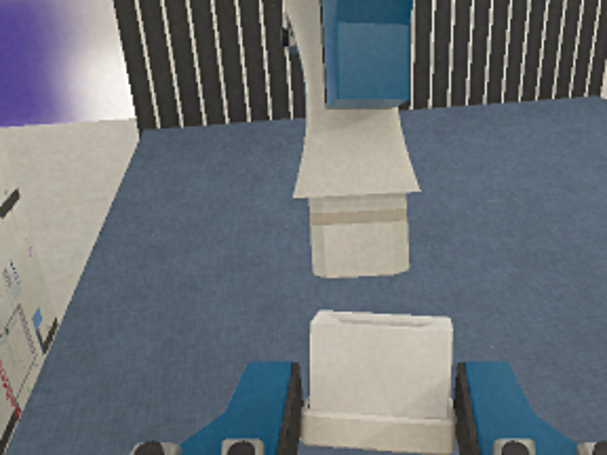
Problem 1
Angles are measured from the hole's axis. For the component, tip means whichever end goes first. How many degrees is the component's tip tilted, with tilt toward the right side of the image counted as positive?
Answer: 5°
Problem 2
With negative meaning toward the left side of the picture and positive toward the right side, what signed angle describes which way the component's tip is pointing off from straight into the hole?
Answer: +5°
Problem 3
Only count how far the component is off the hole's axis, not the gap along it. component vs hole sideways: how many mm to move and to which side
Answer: 4.9 mm, right
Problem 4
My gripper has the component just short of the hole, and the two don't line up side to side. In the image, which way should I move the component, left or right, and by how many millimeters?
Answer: Right, 4.9 mm
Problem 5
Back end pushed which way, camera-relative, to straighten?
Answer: Toward the camera.
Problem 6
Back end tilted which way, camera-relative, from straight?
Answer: Away from the camera.
